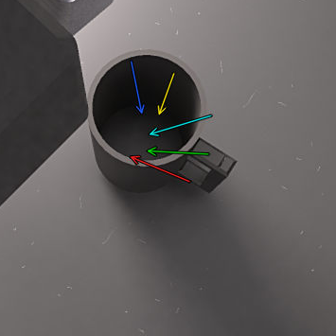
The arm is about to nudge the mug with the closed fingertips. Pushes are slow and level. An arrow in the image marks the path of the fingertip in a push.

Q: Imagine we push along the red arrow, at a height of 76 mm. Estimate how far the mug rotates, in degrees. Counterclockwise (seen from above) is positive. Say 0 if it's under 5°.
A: -32
